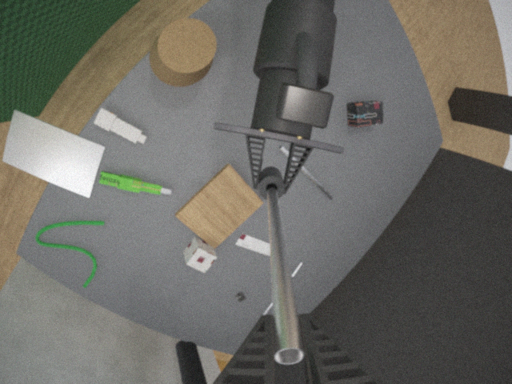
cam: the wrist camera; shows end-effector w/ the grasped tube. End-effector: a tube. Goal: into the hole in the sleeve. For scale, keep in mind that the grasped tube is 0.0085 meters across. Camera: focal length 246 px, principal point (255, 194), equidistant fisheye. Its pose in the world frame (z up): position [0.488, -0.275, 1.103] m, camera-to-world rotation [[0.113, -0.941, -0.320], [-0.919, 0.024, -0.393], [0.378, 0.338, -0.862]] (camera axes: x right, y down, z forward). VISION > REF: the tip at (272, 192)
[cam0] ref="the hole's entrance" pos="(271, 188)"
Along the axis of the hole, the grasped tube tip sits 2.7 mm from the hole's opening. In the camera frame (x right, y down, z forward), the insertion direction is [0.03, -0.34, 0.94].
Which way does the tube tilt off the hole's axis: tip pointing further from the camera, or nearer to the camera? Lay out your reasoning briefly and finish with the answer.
Tip at (272, 192)
50 mm back along its center line: (274, 214)
If it were straight, that would be at (274, 217)
The difference has a component of 3.2 px nearer to the camera
At about 1.37 px/mm, that's 3.2 / 1.37 = 2.3 mm
Its tail end leans asin(2.3 / 50) = 3° that way, so its tip points further from the camera
=> further
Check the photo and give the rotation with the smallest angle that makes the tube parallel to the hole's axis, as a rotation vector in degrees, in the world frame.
[0, -2, 1]
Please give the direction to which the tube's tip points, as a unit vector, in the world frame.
[-0.03, -0.41, -0.91]
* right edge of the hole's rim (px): (277, 188)
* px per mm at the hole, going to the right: 1.2
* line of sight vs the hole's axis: 18°
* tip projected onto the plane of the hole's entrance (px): (271, 191)
